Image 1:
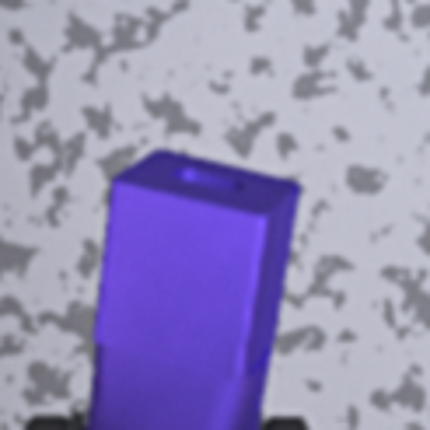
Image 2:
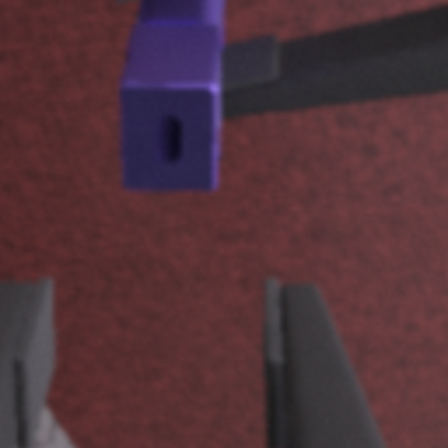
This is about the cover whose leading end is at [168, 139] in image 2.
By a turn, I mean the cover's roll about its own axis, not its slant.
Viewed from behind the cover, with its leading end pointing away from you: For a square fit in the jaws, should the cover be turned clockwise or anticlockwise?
Clockwise
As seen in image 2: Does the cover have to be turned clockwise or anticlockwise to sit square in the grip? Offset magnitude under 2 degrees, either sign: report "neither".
Anticlockwise
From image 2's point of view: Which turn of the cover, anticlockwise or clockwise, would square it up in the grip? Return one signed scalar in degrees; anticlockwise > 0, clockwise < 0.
18
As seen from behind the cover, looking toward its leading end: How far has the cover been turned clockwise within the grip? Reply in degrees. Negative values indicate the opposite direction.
-18
